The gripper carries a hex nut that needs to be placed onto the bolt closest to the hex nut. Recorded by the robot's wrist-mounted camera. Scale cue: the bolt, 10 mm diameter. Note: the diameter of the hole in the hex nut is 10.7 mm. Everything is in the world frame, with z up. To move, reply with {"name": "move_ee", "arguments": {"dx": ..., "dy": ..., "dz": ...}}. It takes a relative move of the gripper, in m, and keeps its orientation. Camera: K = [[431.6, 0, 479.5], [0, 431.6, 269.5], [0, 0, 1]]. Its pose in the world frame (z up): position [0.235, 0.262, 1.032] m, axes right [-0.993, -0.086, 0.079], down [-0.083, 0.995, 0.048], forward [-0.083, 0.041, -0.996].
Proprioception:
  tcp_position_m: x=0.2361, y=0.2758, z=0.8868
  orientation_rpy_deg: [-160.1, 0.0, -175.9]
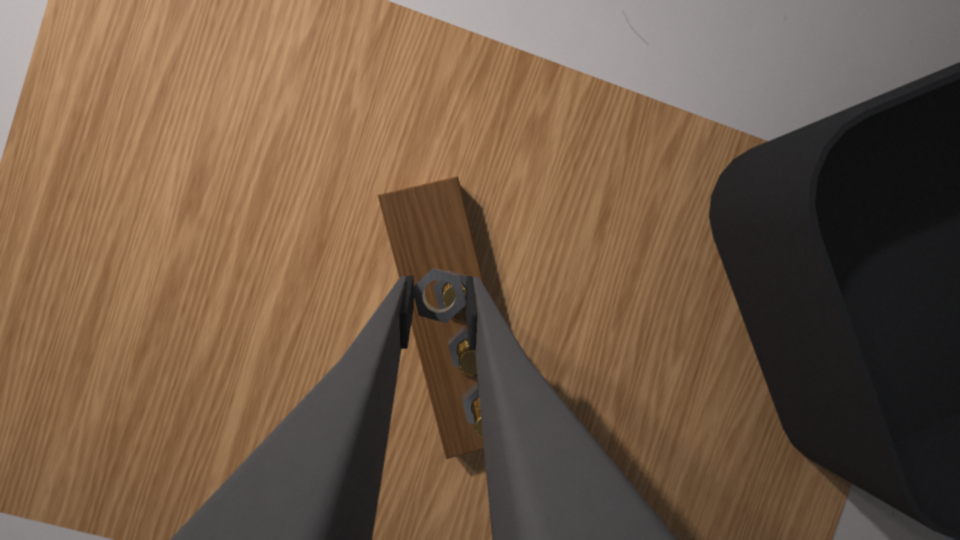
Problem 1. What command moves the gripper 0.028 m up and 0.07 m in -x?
{"name": "move_ee", "arguments": {"dx": -0.0700, "dy": 0.0000, "dz": 0.0280}}
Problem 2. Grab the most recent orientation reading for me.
[-160.1, 0.0, -175.9]
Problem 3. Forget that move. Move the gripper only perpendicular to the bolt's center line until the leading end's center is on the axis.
{"name": "move_ee", "arguments": {"dx": -0.0057, "dy": 0.0027, "dz": 0.0000}}
